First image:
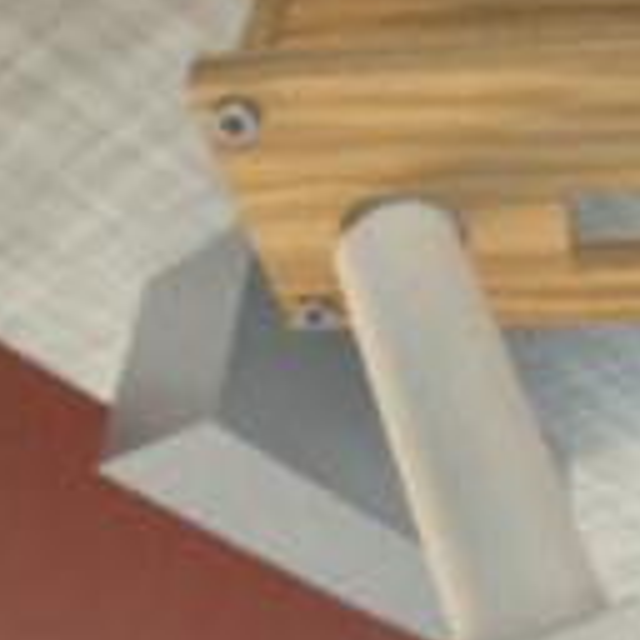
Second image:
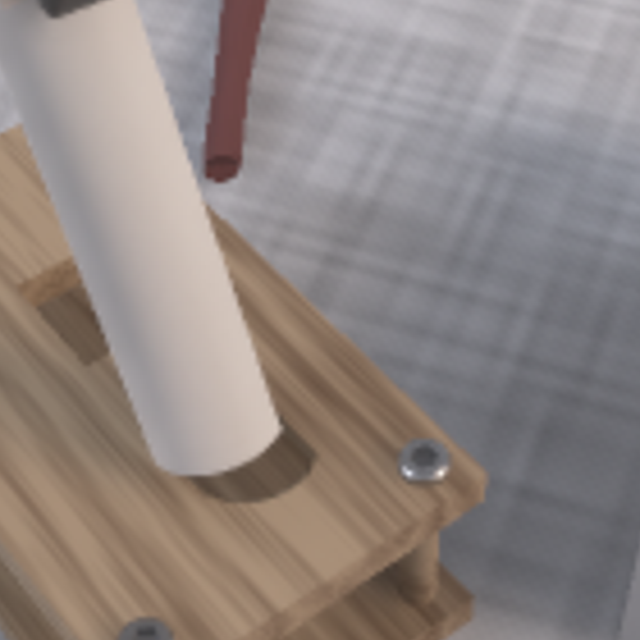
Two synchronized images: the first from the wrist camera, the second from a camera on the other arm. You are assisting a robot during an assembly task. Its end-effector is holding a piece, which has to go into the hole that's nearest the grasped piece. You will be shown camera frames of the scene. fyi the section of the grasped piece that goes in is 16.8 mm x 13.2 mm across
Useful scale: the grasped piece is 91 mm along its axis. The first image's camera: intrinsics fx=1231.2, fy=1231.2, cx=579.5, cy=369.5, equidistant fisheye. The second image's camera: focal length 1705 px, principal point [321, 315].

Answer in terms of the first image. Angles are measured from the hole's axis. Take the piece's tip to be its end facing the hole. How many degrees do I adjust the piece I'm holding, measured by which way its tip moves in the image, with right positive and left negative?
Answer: 21°
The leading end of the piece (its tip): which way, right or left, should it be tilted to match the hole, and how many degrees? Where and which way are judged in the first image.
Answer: Right, 21°
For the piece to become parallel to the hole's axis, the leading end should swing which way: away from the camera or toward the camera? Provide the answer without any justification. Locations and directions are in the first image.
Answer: toward
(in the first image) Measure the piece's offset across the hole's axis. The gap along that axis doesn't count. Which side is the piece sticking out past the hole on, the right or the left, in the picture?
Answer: left
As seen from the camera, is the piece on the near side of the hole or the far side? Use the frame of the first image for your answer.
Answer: near
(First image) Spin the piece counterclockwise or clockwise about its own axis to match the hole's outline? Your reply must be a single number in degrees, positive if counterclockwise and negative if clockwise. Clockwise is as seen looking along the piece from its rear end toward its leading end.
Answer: -5
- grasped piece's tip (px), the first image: [396, 249]
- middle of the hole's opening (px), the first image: [406, 239]
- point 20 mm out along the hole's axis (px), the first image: [388, 359]
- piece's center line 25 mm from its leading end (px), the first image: [448, 393]
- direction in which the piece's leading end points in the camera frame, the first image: [-0.34, -0.76, 0.56]
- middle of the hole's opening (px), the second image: [244, 440]
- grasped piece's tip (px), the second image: [217, 432]
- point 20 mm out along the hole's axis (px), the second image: [236, 337]
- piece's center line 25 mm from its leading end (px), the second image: [154, 260]
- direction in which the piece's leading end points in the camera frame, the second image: [0.26, 0.82, 0.51]
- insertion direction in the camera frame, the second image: [0.01, 0.66, 0.75]
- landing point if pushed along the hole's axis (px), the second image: [219, 455]
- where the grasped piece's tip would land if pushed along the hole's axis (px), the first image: [401, 221]
